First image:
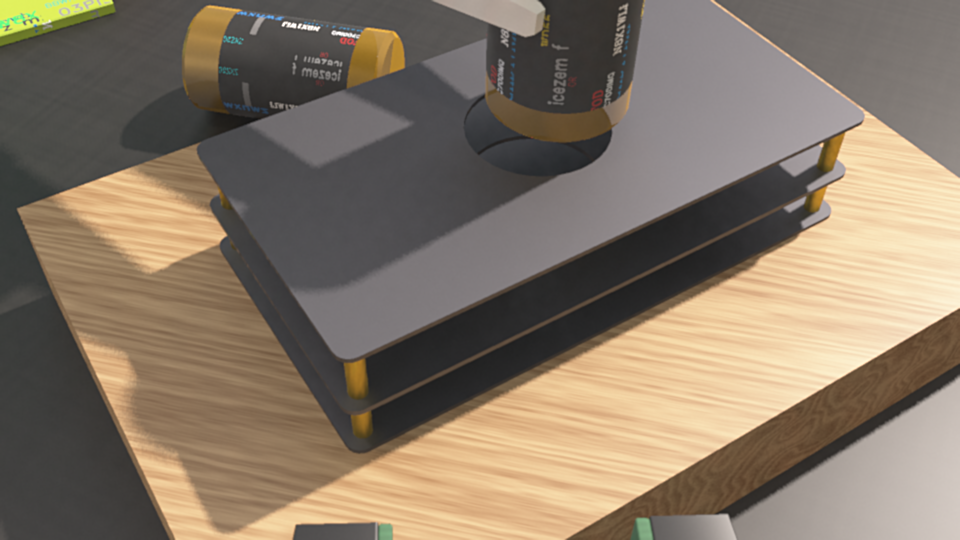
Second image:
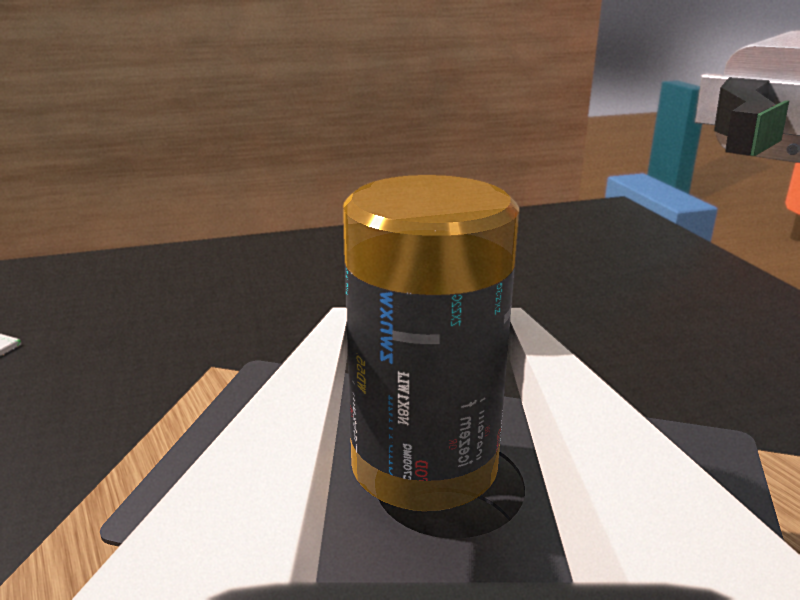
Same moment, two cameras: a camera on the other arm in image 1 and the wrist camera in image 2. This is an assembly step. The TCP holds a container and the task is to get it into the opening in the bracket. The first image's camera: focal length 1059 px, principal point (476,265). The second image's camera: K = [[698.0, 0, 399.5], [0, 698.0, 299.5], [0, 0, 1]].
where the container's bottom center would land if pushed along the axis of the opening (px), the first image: (555,115)
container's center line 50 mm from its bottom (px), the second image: (428,298)
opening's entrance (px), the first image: (537,126)
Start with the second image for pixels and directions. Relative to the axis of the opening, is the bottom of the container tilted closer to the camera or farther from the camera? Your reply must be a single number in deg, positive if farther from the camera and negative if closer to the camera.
-1
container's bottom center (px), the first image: (556,99)
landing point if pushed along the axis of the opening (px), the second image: (424,481)
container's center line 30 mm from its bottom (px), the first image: (565,6)
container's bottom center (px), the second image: (424,465)
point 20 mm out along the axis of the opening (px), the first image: (541,67)
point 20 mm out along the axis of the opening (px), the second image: (451,422)
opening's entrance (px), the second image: (449,482)
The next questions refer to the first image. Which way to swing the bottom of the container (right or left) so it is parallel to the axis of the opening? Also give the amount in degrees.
0 degrees
